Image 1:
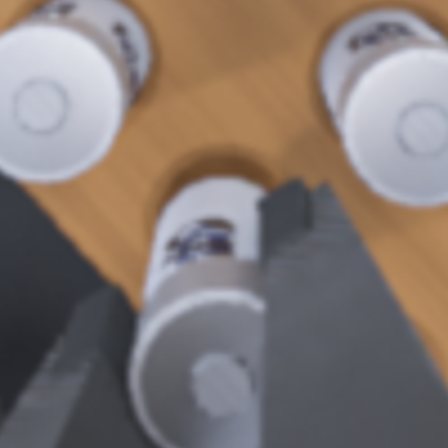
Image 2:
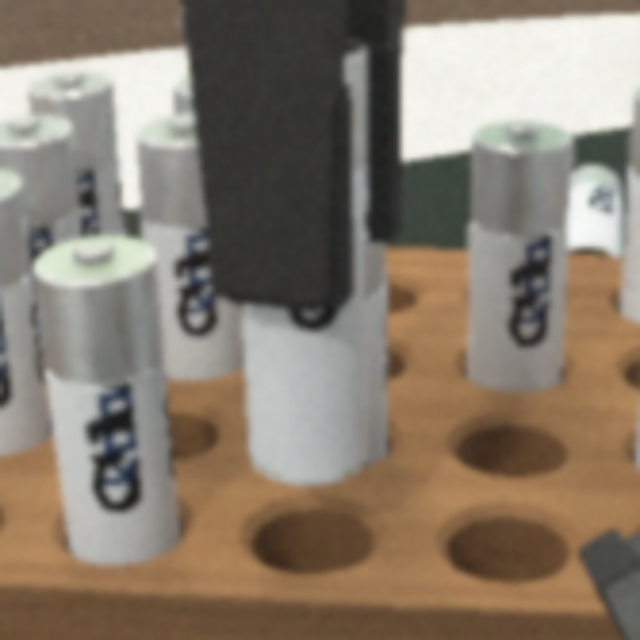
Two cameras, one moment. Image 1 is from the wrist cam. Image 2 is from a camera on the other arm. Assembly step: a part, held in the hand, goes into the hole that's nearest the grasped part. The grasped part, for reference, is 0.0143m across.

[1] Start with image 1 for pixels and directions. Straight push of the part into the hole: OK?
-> Yes. It's lined up and straight, so guide it straight in.
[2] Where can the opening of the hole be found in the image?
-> (225,224)
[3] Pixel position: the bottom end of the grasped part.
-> (223,244)
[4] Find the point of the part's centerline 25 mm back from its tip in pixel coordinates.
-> (223,302)
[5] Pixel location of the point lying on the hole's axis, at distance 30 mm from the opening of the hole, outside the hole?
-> (221,287)
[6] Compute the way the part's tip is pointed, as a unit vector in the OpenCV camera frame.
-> [0.03, -0.10, 0.99]
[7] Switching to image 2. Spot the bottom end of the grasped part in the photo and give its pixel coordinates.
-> (309,457)
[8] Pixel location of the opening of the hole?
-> (312,532)
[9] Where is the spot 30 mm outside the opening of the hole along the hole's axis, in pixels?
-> (304,311)
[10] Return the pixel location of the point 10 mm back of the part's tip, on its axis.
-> (307,382)
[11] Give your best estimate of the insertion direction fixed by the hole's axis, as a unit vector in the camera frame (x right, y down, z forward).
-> [0.00, 0.86, 0.51]
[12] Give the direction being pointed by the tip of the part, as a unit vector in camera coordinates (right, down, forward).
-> [-0.01, 0.86, 0.51]
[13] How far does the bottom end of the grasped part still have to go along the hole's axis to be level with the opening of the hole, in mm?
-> 10.8 mm
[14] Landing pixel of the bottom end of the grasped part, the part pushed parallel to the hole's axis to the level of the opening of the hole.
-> (312,532)
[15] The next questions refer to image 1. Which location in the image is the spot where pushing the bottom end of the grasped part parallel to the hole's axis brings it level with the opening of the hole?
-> (225,224)
